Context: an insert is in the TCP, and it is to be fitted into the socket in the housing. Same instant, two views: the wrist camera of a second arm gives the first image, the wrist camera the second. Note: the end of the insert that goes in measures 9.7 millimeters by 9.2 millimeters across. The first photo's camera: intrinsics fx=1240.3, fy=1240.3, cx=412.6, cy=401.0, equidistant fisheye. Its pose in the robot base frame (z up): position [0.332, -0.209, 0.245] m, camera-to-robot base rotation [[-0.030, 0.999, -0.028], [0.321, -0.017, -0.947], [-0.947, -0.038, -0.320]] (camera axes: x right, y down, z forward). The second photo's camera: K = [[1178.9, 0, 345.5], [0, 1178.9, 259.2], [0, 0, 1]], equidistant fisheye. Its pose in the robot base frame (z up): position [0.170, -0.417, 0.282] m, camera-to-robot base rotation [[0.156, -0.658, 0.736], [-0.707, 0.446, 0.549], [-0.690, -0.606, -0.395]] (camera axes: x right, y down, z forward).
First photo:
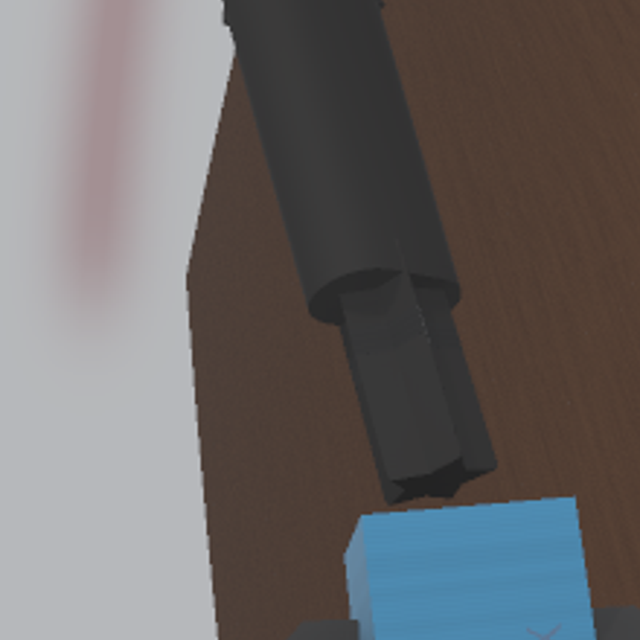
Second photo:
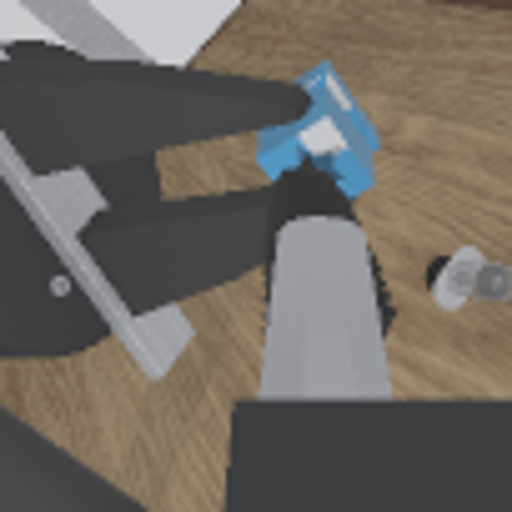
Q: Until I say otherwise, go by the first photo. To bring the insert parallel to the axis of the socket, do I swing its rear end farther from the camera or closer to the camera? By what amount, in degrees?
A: closer, 6°
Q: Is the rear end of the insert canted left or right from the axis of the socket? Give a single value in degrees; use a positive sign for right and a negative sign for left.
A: -8
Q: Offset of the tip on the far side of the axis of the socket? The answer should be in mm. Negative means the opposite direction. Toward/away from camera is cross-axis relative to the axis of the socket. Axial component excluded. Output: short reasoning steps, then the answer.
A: The first photo: tip at [437, 482], socket at [452, 528]
The second photo: tip at [305, 179], socket at [316, 172]
Let g be the gap along the axis, d the offset away from the first photo's camera, and s the offset to the right in the first photo
s ≈ -0.7 mm
In the first photo it looks 3.7 mm out along the axis: 0.98 g - 0.19 d = 3.7
In the second photo it looks -1.9 mm across the axis (right is positive): 0.93 d + 0.38 s = -1.9
Solving: g = 3.4 mm, d = -1.8 mm
=> -1.8
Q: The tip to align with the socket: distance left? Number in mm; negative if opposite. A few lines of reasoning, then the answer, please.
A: Tip at [437, 482], socket at [452, 528]
Gap along the axis ≈ 3.4 mm
Pushed straight in, it lands at [443, 525]
Its miss has a component of 9.2 px left
Scale that way ≈ 12.66 px/mm
Offset = 9.2 / 12.66 = 0.7 mm
=> -0.7
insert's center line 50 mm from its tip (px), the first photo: [305, 17]
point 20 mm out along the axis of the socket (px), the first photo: [423, 296]
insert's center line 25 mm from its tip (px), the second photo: [311, 216]
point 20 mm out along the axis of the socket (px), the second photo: [316, 219]
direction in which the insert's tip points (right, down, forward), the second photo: [-0.07, -0.30, 0.95]
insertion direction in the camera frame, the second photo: [-0.03, -0.46, 0.89]
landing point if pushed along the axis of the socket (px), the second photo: [305, 172]
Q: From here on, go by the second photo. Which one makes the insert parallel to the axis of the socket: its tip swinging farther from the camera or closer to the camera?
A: closer
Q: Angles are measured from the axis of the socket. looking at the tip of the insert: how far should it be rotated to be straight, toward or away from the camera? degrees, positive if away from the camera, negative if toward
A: -10°
